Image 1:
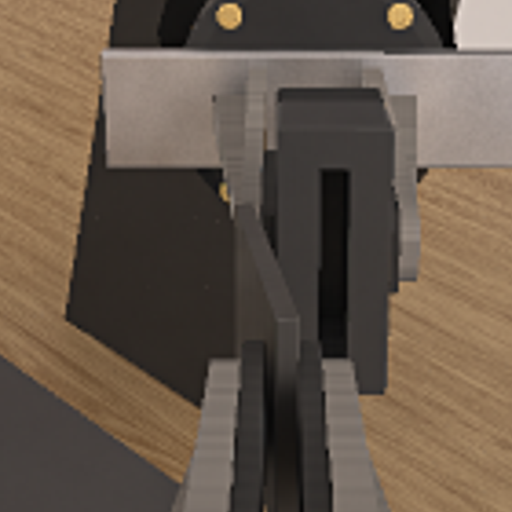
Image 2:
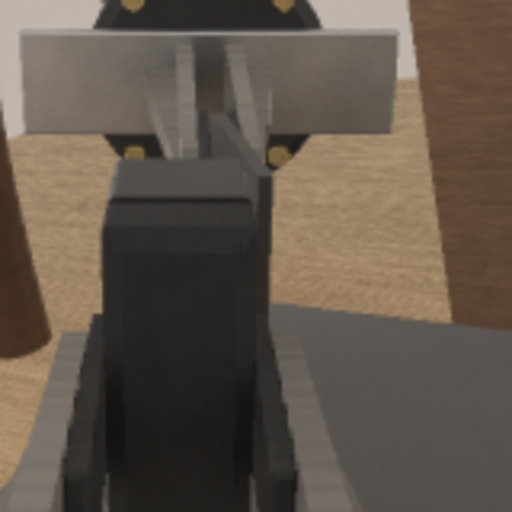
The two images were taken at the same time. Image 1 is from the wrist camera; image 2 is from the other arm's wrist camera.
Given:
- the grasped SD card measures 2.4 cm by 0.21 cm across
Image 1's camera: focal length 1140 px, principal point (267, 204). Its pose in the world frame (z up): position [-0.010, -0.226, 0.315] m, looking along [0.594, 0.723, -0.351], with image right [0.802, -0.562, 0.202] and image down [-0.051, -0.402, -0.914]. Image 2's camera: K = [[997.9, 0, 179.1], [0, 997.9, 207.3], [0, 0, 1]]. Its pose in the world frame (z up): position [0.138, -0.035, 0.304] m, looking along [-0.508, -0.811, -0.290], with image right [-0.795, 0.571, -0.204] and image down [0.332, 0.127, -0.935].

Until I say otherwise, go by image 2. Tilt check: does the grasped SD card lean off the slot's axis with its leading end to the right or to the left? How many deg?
9° right

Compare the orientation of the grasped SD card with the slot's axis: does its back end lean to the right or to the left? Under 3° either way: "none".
left

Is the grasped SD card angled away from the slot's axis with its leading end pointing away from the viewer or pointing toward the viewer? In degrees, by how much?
1° away

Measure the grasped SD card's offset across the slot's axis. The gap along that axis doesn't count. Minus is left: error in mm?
11 mm

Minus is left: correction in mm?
-11 mm

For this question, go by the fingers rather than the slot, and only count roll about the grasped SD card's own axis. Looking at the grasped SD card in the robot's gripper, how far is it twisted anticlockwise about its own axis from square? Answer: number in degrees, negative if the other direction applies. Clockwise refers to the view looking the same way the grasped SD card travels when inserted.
0

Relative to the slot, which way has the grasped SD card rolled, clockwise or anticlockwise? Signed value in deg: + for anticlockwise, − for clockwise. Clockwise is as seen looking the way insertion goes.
0
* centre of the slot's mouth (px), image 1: (333, 267)
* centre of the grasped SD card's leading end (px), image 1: (244, 300)
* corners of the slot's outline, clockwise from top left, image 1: (320, 171), (349, 171), (345, 359), (317, 359)
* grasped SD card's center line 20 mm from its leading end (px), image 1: (268, 379)
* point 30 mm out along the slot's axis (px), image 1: (345, 378)
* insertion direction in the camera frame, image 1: [0.01, -0.32, 0.95]
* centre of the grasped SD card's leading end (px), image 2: (263, 264)
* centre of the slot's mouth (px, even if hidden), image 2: (179, 304)
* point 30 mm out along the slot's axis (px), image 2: (179, 217)
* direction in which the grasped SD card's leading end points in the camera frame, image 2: [0.15, 0.33, -0.93]
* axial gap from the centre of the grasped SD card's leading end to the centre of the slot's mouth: 11 mm
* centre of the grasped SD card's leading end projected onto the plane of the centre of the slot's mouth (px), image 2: (270, 301)
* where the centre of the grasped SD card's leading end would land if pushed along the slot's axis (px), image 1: (247, 264)
